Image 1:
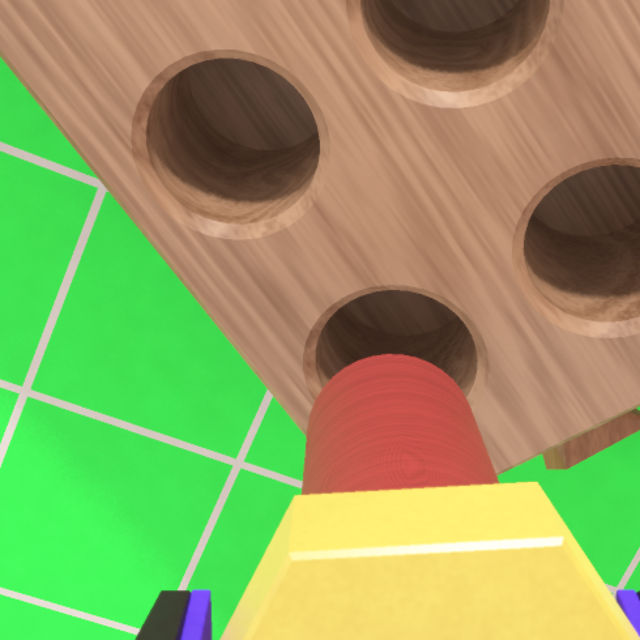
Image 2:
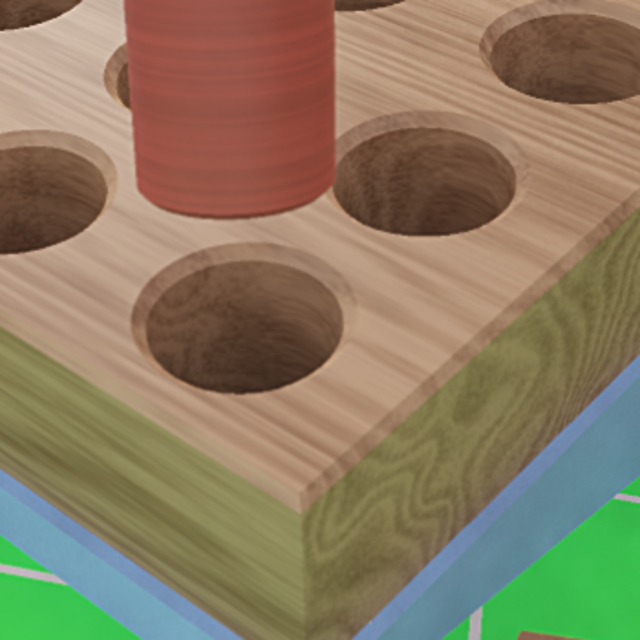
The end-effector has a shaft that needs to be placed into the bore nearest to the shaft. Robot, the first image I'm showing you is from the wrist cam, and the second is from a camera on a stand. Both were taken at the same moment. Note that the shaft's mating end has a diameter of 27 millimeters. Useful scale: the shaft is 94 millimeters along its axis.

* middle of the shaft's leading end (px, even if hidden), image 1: (390, 433)
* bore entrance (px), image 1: (395, 367)
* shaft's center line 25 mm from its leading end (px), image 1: (398, 486)
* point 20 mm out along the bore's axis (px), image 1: (389, 431)
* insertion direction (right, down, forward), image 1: [0.09, -0.46, 0.89]
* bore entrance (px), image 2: (243, 314)
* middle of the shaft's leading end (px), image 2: (236, 187)
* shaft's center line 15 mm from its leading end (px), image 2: (231, 78)
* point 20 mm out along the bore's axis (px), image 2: (236, 205)
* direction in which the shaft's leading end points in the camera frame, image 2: [0.06, 0.88, 0.48]
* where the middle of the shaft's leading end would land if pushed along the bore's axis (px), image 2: (244, 309)
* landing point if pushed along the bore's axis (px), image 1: (397, 363)

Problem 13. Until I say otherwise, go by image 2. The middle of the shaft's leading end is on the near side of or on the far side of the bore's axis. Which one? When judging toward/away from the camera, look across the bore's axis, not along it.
far side

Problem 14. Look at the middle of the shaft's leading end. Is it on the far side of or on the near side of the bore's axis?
far side

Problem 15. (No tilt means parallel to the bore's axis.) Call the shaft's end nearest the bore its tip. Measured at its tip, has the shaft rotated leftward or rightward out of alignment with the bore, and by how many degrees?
Leftward, 2°

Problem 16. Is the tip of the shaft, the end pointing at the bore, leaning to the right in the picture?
No

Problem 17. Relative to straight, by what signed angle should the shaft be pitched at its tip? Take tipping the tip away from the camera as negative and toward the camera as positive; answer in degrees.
-18°

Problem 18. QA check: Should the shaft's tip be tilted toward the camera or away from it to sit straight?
The tip should be tilted 18° away from the camera.
